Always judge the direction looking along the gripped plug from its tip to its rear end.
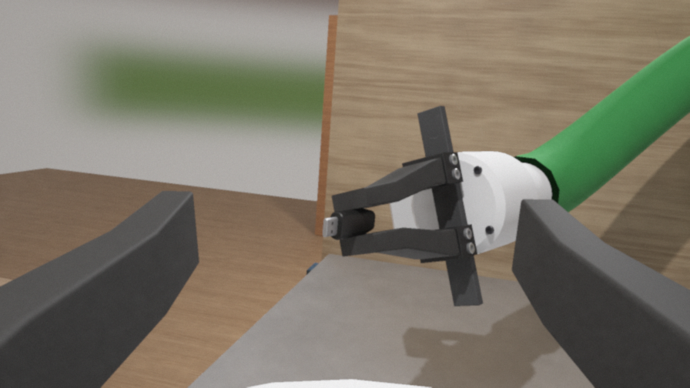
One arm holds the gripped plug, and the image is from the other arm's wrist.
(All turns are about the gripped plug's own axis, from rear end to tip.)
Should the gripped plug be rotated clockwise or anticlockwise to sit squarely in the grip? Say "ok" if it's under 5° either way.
anticlockwise
